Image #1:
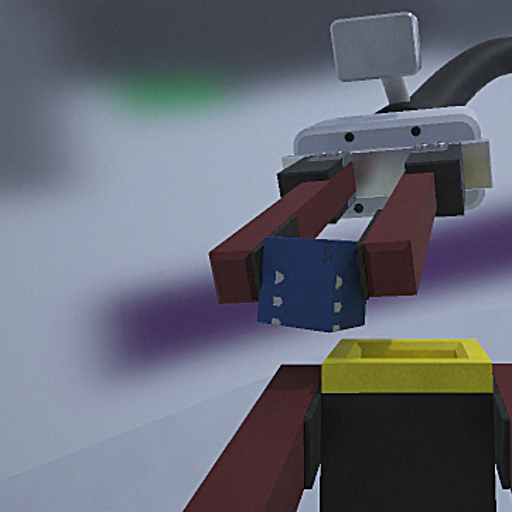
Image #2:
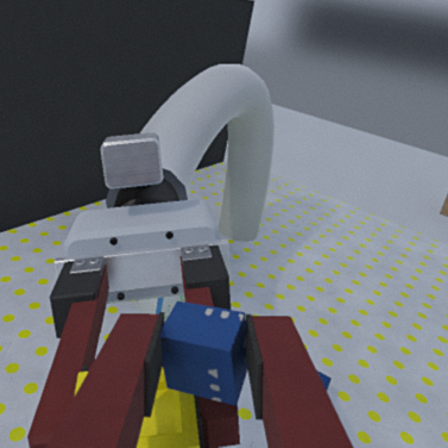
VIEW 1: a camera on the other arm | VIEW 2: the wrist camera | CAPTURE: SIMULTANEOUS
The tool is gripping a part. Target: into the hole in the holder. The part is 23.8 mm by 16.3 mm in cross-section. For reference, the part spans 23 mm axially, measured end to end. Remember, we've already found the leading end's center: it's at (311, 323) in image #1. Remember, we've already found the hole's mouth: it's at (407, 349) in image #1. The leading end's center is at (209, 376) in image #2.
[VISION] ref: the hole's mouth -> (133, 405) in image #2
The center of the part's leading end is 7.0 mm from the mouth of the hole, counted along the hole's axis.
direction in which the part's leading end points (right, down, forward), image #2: [0.12, 0.92, 0.38]
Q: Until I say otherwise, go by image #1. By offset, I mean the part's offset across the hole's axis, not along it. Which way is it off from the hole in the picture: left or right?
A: Left
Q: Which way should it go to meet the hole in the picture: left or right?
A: Right
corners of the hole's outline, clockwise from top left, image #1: (361, 343), (454, 342), (460, 356), (354, 357)
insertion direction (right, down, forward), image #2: [0.06, 0.92, 0.38]
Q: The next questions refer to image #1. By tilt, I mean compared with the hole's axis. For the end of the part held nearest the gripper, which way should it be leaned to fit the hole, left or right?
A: left
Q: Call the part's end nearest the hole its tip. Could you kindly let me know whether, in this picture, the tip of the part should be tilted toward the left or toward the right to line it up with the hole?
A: The tip should be tilted toward the right.
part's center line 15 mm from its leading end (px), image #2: (204, 342)
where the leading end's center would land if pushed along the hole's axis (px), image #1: (310, 350)
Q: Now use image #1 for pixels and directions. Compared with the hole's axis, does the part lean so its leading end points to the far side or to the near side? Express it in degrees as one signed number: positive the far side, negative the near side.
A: 0
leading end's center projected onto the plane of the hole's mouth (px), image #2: (210, 391)
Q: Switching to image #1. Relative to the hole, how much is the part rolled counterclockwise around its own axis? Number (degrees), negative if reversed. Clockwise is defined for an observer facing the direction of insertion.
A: -27
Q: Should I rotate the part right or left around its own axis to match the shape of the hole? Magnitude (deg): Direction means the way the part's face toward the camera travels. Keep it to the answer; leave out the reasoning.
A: 27° right
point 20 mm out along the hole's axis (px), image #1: (407, 274)
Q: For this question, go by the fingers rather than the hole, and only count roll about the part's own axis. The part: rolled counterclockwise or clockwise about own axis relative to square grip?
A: clockwise
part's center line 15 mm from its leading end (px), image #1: (315, 267)
